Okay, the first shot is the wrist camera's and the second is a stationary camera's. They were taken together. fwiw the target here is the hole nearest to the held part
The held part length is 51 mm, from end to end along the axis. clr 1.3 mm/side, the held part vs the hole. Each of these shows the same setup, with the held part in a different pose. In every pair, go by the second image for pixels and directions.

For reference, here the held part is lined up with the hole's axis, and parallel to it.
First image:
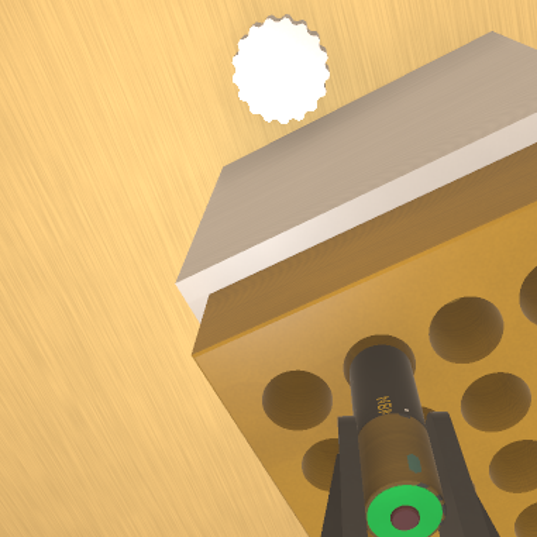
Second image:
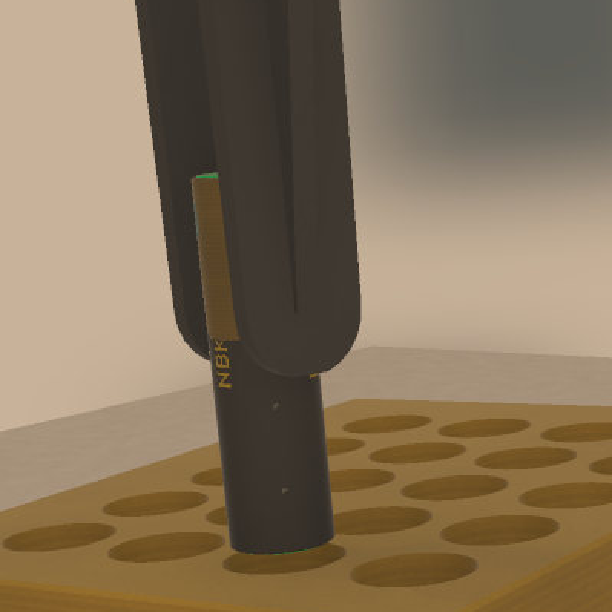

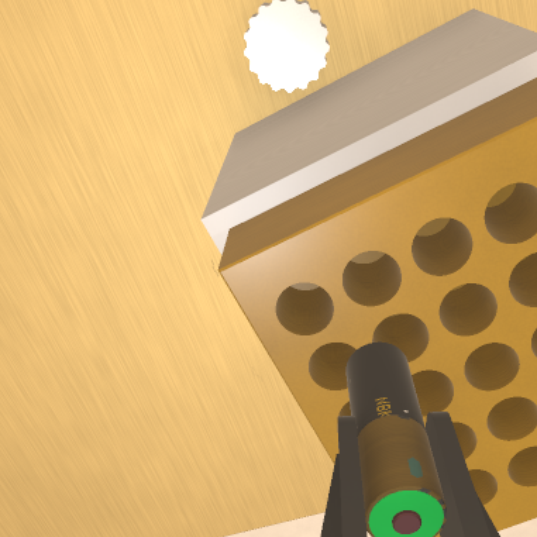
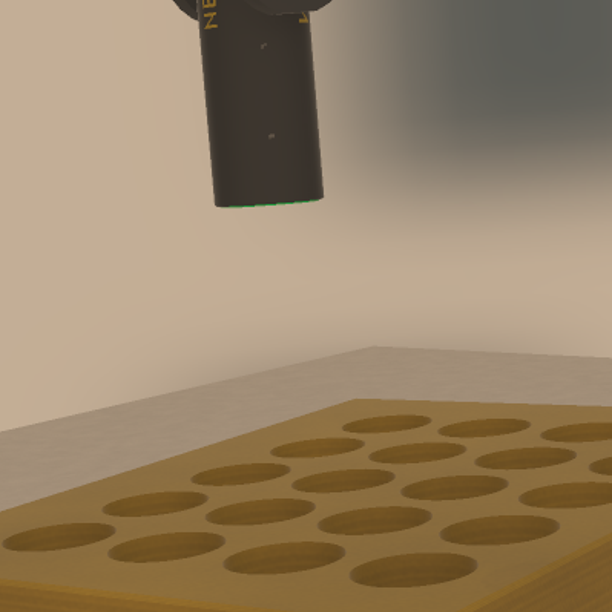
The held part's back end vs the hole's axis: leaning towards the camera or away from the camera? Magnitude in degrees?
2 degrees away
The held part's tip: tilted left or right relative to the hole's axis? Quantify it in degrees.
1 degree left
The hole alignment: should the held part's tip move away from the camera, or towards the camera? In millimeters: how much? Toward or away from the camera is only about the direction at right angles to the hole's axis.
1.2 mm away
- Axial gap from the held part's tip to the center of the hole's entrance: 47.7 mm
